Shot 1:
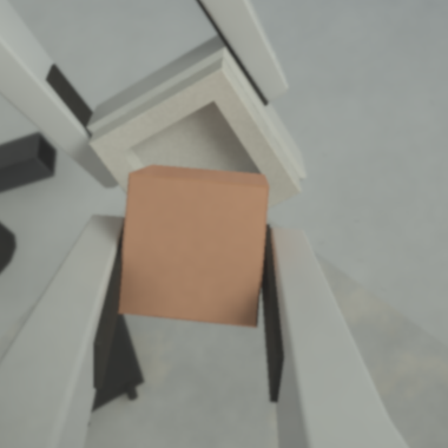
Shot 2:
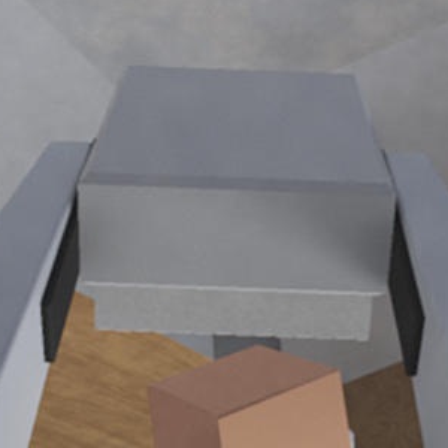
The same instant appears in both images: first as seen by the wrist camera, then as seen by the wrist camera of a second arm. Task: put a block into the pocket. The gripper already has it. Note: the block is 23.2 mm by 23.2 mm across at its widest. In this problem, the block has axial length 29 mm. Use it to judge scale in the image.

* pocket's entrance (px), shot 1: (196, 168)
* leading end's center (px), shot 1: (203, 225)
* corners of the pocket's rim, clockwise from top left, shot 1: (121, 152), (213, 100), (269, 185), (179, 231)
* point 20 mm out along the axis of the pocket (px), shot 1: (192, 212)
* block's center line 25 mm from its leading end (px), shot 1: (194, 246)
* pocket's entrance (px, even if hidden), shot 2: (234, 259)
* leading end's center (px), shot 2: (240, 376)
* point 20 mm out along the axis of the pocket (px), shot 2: (230, 366)
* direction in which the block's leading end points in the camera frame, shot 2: [-0.15, -0.99, 0.07]
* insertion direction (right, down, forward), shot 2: [0.03, -0.95, -0.31]
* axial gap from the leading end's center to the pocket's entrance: 23.5 mm
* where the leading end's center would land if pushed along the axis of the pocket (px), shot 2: (245, 252)
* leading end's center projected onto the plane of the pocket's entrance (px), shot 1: (206, 172)
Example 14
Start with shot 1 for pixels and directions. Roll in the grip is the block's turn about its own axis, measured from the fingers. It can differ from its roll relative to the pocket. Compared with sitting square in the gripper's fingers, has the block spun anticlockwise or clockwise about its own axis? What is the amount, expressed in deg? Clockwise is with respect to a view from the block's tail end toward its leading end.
clockwise, 1 deg
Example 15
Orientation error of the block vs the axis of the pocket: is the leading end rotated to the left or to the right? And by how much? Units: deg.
right, 4 deg
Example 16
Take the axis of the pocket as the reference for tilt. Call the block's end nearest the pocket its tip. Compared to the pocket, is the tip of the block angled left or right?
Right.
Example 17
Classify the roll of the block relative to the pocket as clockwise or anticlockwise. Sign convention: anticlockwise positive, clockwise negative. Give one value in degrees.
-35
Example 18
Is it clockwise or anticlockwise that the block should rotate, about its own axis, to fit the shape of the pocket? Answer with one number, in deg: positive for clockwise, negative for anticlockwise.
-35
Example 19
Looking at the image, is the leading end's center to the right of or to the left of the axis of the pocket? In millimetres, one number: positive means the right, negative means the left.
2.5
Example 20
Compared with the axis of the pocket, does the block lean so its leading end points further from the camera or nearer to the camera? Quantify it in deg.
further, 24 deg
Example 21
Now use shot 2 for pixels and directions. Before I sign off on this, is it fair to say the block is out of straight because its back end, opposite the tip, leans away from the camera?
No
